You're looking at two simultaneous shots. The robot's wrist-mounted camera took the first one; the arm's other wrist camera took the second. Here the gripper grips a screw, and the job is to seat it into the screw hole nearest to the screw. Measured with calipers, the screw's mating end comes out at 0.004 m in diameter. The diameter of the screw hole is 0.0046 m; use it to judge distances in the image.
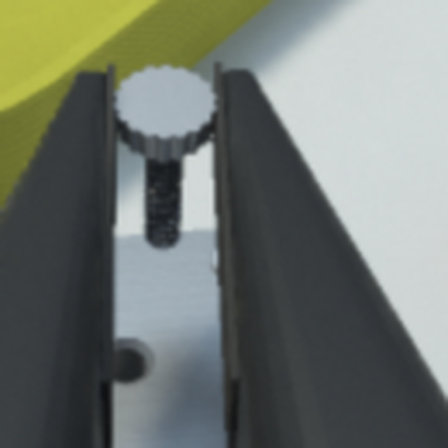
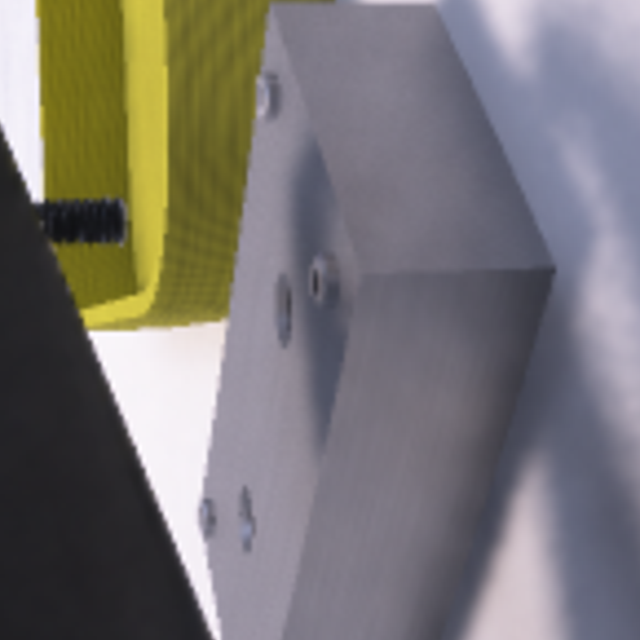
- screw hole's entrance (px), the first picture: [126, 360]
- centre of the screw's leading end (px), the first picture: [162, 236]
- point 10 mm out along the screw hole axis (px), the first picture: [124, 303]
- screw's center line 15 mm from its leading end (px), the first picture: [164, 136]
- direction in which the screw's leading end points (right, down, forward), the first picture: [0.00, 0.69, 0.72]
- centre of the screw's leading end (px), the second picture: [122, 220]
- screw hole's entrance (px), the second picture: [283, 310]
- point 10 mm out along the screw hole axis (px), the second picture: [161, 314]
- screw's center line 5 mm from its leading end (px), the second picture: [61, 222]
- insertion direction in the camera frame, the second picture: [1.00, -0.02, 0.00]
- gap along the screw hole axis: 12.7 mm
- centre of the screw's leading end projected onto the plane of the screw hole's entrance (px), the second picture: [276, 217]
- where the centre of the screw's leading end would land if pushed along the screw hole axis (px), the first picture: [162, 310]

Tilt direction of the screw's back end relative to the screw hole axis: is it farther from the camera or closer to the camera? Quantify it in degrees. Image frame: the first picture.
0.0°

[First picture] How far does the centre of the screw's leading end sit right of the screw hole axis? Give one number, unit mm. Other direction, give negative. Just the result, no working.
+4.0

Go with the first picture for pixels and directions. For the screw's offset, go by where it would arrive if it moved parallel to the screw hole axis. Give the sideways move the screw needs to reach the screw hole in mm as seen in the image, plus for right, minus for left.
-4.0 mm

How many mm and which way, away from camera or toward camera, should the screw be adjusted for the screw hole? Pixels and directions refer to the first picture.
6.6 mm toward the camera.

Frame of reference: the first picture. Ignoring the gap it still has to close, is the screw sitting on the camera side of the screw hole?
No

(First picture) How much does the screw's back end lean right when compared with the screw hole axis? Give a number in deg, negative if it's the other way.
+0.6
